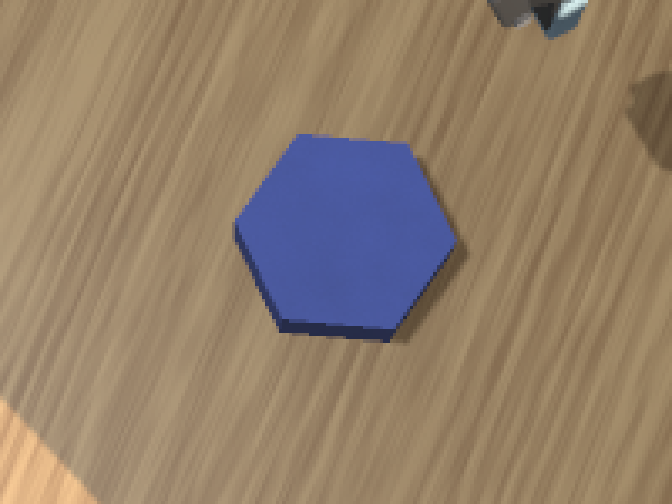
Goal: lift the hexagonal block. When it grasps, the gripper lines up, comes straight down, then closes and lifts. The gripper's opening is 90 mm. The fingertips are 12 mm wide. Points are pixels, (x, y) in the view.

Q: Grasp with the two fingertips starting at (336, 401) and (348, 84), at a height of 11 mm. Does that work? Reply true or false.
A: true
